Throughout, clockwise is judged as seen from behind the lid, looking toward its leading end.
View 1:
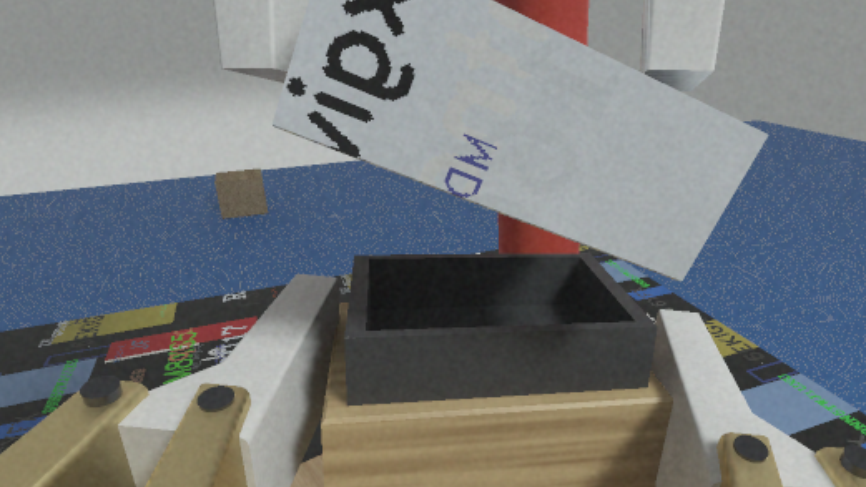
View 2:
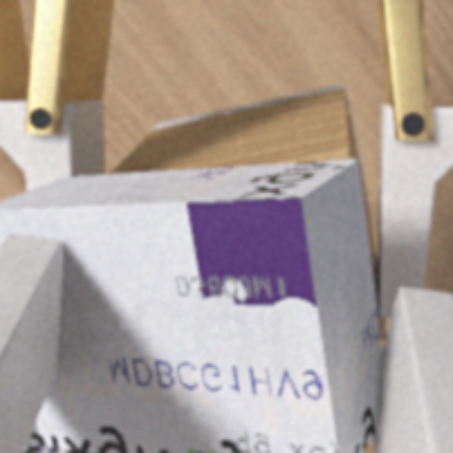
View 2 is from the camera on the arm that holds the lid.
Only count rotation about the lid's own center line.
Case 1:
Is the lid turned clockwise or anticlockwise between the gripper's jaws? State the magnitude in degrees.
anticlockwise, 18 degrees
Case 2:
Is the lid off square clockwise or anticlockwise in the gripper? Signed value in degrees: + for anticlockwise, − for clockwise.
18
